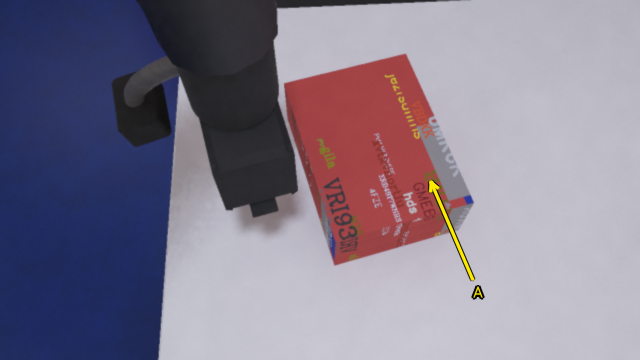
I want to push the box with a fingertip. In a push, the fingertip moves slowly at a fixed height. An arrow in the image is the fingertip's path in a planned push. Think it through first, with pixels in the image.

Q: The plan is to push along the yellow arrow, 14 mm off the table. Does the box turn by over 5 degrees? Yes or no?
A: Center of mass: (371, 156)
Path: (472, 279) to (431, 182)
Looking along the push, its line passes 47 mm right of the center of mass.
Pushing on the right turns it counterclockwise.
Answer: Yes
